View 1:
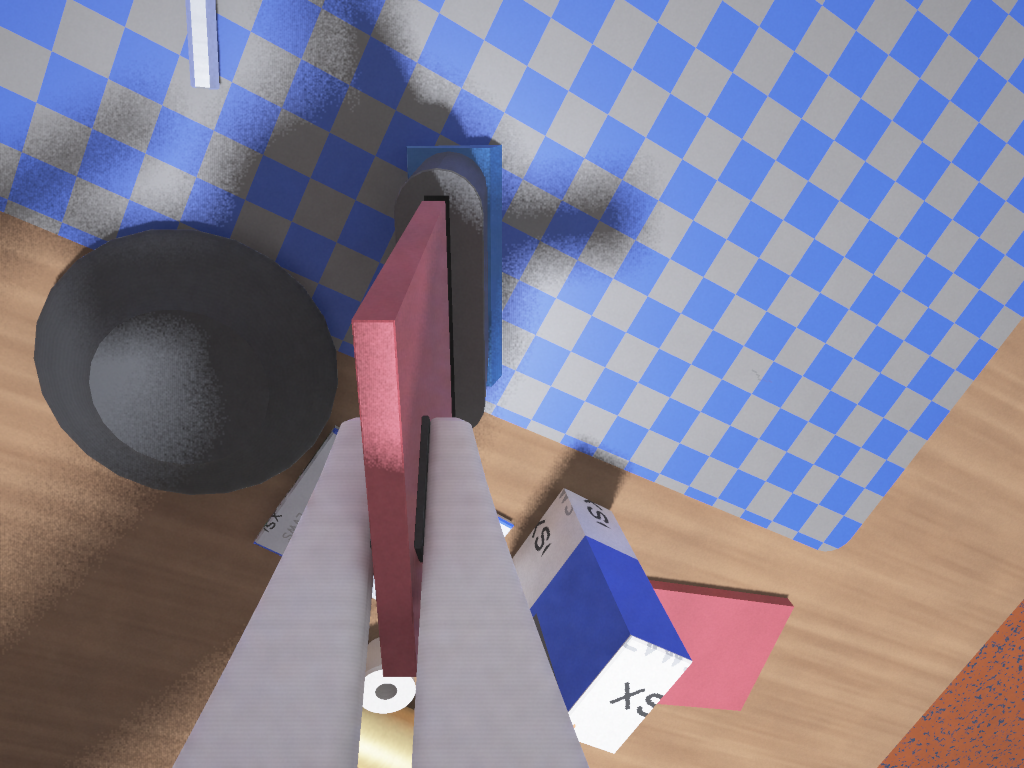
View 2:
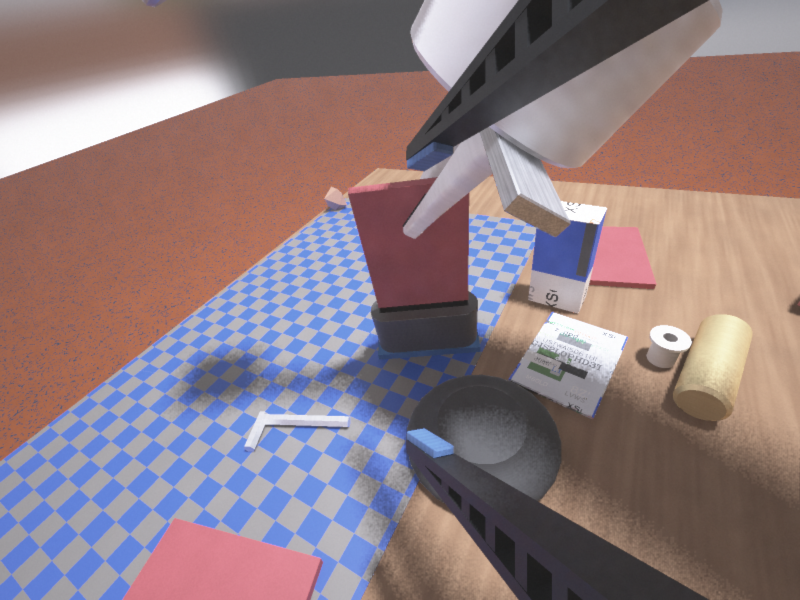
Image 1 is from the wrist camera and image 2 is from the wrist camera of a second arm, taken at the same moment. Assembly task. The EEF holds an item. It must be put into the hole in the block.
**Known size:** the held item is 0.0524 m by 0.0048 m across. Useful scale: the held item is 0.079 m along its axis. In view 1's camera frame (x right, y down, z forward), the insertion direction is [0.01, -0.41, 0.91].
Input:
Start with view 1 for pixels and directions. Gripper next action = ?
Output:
It's lined up and straight, so push it straight in.
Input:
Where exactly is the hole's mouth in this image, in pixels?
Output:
(440, 313)
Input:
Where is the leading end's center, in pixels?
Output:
(438, 320)
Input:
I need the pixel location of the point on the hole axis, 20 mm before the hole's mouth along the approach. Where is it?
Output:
(432, 343)
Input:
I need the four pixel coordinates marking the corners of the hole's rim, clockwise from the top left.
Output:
(423, 195), (449, 195), (455, 417), (433, 417)
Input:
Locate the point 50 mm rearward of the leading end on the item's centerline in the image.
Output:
(413, 419)
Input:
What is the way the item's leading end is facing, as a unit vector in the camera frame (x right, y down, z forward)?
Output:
[0.00, -0.41, 0.91]
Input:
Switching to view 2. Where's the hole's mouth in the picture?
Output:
(423, 305)
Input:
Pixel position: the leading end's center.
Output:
(422, 301)
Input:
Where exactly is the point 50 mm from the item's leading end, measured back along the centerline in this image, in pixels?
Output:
(414, 234)
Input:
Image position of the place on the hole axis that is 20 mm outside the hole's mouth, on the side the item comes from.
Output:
(420, 283)
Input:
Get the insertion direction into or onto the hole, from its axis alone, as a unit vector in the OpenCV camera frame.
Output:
[0.13, 0.64, 0.75]
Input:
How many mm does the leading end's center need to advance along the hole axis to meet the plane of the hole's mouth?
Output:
4.6 mm
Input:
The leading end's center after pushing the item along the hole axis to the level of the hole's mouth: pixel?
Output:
(423, 306)
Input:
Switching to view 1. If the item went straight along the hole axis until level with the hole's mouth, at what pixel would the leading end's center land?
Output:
(439, 313)
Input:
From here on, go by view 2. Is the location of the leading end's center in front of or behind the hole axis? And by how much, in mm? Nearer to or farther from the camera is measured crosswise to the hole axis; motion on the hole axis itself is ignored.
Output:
In front, 0.2 mm
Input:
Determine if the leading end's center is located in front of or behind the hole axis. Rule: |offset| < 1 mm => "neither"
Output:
neither
